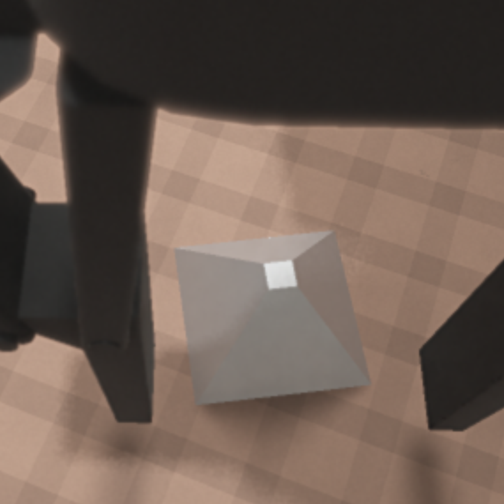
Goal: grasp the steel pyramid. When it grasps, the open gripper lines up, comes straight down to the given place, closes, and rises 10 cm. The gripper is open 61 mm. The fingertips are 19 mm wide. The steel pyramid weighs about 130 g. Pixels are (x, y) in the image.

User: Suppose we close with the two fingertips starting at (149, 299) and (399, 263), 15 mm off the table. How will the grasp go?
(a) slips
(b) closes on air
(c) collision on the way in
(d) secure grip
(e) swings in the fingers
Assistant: a
